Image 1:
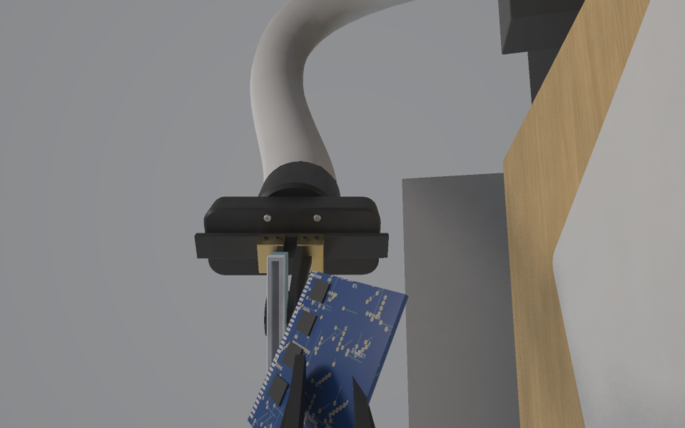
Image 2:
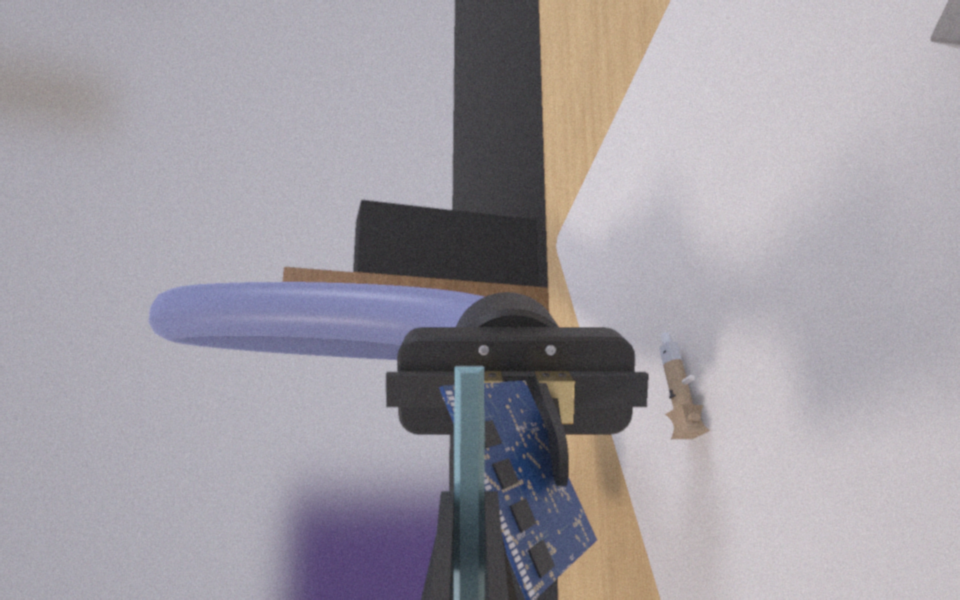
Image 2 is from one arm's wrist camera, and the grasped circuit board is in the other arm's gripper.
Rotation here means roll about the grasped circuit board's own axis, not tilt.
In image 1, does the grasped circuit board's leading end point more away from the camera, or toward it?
away
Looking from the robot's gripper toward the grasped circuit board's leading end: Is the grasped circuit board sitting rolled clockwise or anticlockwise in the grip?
clockwise
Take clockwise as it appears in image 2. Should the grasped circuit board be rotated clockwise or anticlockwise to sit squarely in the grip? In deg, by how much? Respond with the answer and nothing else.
clockwise, 26.2°
